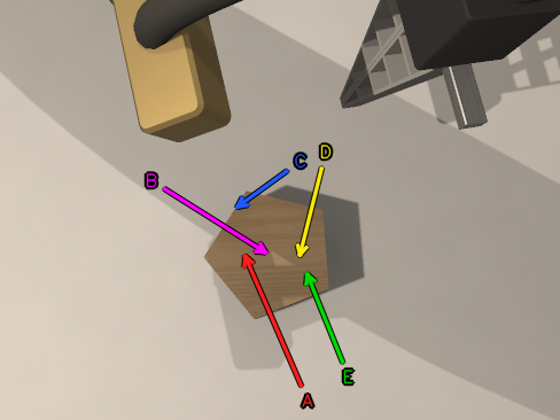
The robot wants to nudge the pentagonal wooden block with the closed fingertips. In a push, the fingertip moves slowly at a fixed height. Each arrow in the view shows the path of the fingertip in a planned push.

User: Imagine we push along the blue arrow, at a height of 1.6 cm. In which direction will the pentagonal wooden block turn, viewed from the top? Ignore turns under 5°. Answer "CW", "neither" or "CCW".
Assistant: CCW

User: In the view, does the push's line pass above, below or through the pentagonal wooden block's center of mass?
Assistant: Above it

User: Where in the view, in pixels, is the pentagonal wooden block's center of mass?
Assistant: (272, 255)

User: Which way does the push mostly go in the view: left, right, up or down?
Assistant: left
